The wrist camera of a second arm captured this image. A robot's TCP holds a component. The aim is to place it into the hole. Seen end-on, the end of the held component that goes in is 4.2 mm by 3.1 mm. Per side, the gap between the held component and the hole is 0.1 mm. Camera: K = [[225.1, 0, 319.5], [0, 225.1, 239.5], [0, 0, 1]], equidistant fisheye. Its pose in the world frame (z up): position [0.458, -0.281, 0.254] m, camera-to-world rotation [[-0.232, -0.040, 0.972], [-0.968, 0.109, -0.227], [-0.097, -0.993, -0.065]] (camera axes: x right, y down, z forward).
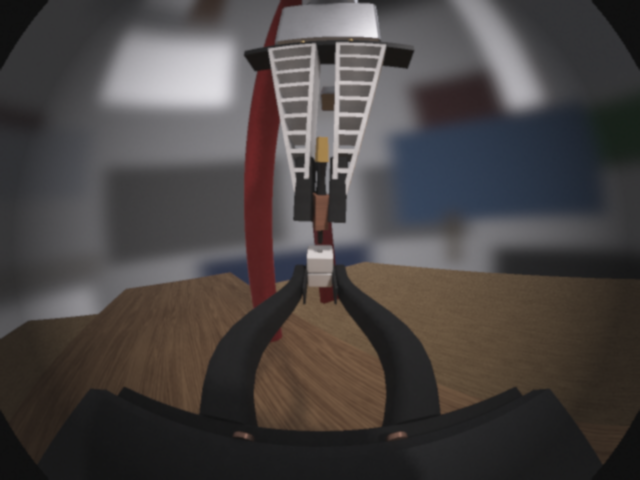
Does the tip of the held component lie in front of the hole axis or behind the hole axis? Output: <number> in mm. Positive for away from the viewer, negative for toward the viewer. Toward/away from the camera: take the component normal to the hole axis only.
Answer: -3.0

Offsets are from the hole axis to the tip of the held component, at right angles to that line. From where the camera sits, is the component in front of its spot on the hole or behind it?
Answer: in front

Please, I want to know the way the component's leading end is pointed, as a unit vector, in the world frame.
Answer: [0.34, 0.03, -0.94]

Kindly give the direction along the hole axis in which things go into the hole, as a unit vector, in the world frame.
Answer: [0.38, 0.00, -0.92]

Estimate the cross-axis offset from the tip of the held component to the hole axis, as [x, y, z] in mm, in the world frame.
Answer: [2.7, -0.8, 1.1]

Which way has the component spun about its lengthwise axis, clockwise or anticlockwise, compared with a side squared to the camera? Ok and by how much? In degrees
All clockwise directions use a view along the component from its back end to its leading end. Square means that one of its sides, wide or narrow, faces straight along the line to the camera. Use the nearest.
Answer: Can't tell exactly from this view: probably between 15.0° clockwise and 53.0° anticlockwise. A closer look or another angle would help.

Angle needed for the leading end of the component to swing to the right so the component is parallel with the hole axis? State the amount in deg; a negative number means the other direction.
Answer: +1.0

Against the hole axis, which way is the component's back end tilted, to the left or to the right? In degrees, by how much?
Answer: Right, 1.0°

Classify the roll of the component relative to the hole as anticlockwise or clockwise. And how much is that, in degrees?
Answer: Unclear from this view: probably between 35.0° clockwise and 34.0° anticlockwise. I'd look again from closer, or from another side.

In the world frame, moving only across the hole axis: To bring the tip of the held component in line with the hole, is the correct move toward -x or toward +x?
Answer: +x

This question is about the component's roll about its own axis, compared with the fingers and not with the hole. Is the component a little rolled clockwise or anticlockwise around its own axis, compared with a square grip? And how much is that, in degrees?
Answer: Can't tell exactly from this view: probably between 3.0° clockwise and 66.0° anticlockwise. A closer look or another angle would help.

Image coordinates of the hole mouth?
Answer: (320, 251)

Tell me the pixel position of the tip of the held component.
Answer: (319, 242)

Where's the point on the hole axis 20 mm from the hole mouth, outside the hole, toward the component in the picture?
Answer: (320, 222)

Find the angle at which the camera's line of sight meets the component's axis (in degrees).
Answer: 66.8°

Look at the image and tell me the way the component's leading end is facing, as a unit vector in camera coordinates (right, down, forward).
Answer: [-0.02, 0.92, 0.38]

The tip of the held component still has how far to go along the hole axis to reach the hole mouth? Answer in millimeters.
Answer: 7.8 mm

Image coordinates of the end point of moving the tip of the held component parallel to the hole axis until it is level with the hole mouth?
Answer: (319, 253)

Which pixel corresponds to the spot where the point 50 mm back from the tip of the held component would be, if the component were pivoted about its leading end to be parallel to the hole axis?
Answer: (319, 160)
